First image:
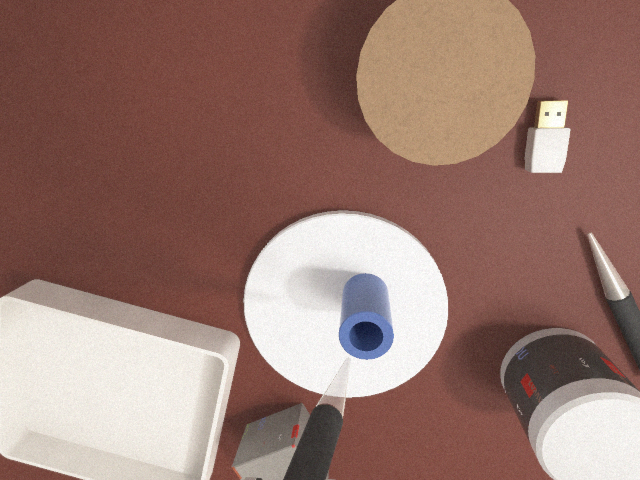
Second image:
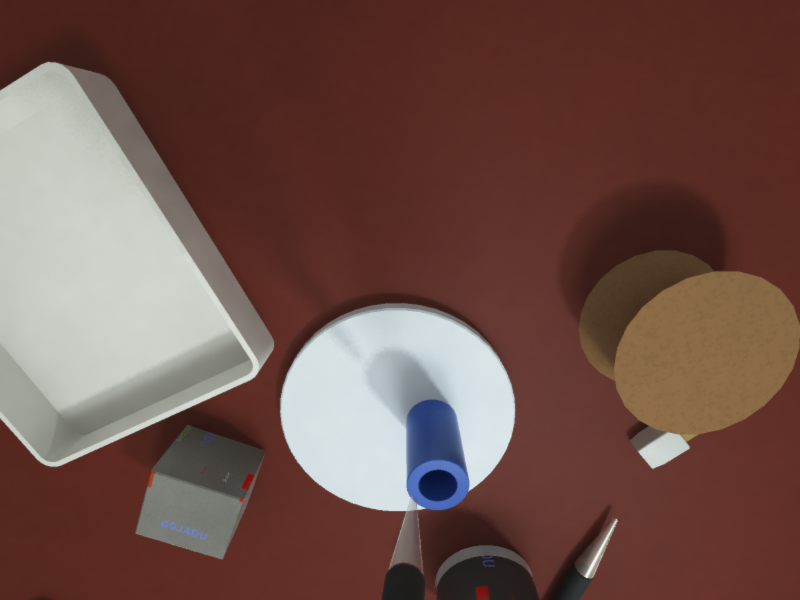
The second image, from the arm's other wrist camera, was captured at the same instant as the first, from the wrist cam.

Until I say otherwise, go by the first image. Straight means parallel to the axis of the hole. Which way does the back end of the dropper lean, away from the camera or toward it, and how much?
Toward the camera, 2 degrees.

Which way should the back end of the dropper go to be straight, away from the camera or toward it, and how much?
Away from the camera, 2 degrees.

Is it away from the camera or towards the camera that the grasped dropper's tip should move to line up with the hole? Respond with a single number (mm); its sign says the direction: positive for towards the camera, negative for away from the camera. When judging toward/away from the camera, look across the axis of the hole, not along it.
6.4

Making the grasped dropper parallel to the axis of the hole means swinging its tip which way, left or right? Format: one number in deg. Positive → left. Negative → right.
9

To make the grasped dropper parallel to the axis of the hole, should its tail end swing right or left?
Right
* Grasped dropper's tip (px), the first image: [348, 359]
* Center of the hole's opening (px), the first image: [366, 336]
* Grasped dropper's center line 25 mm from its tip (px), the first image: [335, 394]
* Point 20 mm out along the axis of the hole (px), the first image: [366, 362]
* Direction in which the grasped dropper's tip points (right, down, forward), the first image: [0.25, -0.28, 0.93]
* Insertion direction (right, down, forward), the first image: [0.09, -0.32, 0.94]
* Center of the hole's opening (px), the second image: [437, 485]
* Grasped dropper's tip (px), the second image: [413, 498]
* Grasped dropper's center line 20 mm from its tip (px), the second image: [409, 535]
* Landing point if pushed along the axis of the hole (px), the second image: [413, 482]
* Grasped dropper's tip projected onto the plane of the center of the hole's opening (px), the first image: [349, 348]

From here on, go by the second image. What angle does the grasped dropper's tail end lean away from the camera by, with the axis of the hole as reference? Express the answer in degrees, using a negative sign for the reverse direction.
-9

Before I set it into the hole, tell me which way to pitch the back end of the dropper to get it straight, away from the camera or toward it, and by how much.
Away from the camera by 9°
